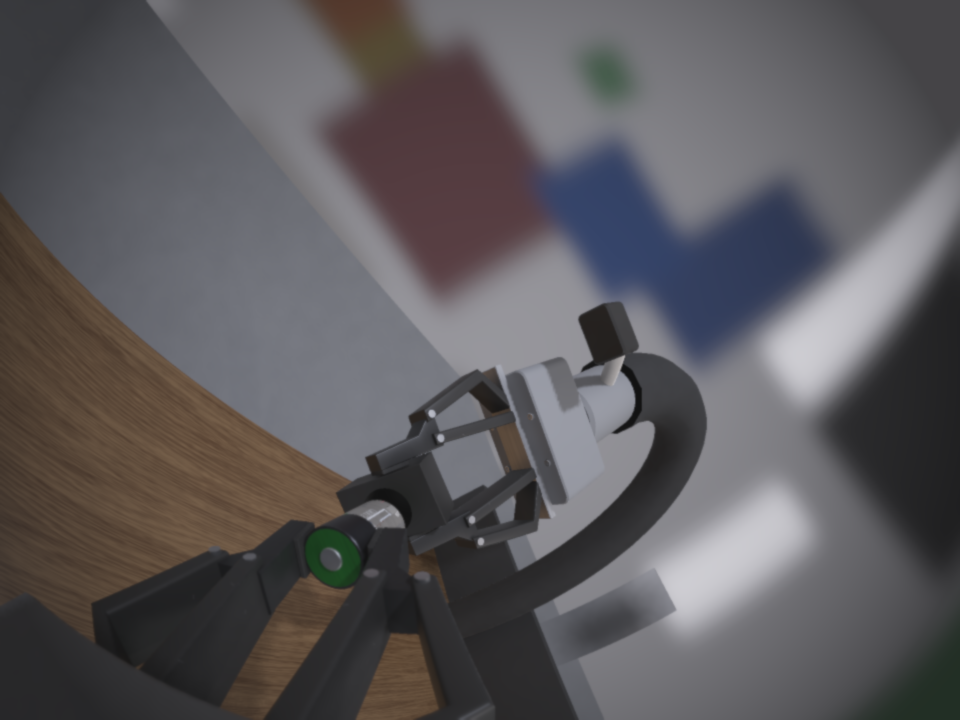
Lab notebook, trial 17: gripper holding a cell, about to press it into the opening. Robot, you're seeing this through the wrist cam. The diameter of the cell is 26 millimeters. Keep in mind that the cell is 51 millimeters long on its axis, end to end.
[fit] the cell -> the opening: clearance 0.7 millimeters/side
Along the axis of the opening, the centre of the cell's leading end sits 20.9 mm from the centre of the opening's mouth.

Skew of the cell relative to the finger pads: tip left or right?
Right
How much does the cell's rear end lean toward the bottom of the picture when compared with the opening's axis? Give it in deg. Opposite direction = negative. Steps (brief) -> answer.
Tip at (379, 525)
50 mm back along its center line: (331, 558)
If it were straight, that would be at (342, 570)
The difference has a component of 10.1 px toward the top of the picture
At about 2.34 px/mm, that's 10.1 / 2.34 = 4.3 mm
Its rear end leans asin(4.3 / 50) = 5° that way, so its tip points toward the bottom of the picture
=> -5
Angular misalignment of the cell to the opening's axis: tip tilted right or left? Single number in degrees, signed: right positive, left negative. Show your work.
Tip at (379, 525)
50 mm back along its center line: (331, 558)
If it were straight, that would be at (342, 570)
The difference has a component of 9.5 px left
At about 2.49 px/mm, that's 9.5 / 2.49 = 3.8 mm
Its rear end leans asin(3.8 / 50) = 4° that way, so its tip points right
=> +4
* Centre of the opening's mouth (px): (387, 512)
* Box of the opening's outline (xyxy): [363, 488, 411, 535]
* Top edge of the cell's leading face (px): (379, 500)
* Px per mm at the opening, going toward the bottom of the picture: 1.7
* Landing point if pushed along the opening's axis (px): (390, 512)
